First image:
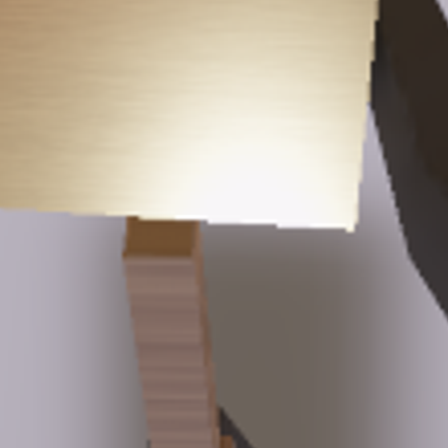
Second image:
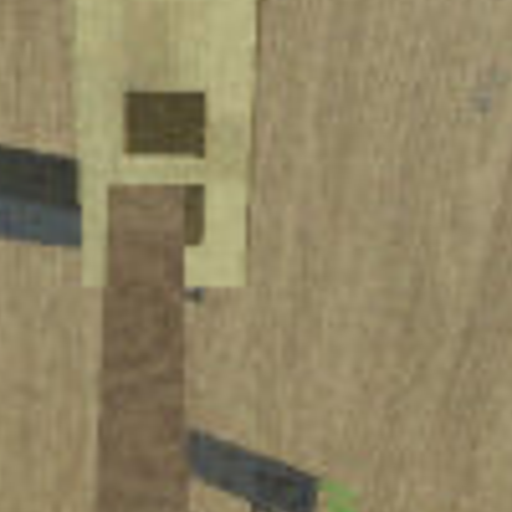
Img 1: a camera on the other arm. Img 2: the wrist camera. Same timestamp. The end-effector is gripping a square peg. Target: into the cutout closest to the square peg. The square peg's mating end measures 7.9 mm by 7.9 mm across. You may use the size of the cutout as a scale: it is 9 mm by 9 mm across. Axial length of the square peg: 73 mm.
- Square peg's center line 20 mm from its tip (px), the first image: [173, 333]
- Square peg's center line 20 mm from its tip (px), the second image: [144, 335]
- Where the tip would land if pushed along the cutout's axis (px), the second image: [147, 151]
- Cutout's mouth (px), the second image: [165, 127]
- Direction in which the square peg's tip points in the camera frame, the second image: [-0.02, -0.70, 0.72]
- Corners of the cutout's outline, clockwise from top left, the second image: [124, 93], [207, 94], [205, 160], [125, 159]
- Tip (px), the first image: [160, 226]
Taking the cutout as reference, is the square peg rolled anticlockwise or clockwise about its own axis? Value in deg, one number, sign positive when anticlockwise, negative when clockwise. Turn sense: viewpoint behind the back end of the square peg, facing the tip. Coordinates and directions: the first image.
-1
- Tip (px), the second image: [145, 212]
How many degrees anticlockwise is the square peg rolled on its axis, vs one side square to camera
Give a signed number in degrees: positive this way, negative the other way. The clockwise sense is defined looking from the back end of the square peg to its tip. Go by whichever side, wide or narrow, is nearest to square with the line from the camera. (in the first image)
10
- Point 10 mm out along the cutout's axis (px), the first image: [191, 209]
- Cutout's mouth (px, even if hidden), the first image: [190, 148]
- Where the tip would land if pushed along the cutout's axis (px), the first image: [158, 161]
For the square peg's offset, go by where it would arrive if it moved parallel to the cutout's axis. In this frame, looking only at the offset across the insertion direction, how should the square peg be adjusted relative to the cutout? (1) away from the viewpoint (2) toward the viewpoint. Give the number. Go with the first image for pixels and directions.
1
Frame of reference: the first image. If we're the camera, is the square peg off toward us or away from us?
toward us
